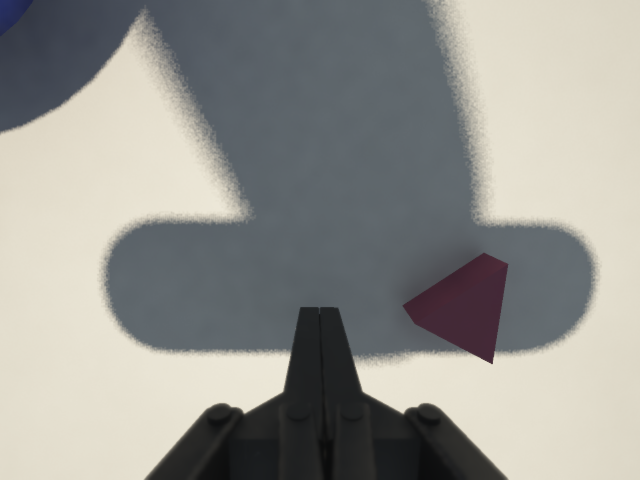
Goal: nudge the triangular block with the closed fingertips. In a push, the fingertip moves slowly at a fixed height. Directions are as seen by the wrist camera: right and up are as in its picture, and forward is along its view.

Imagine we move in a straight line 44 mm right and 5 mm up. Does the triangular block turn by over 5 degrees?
No
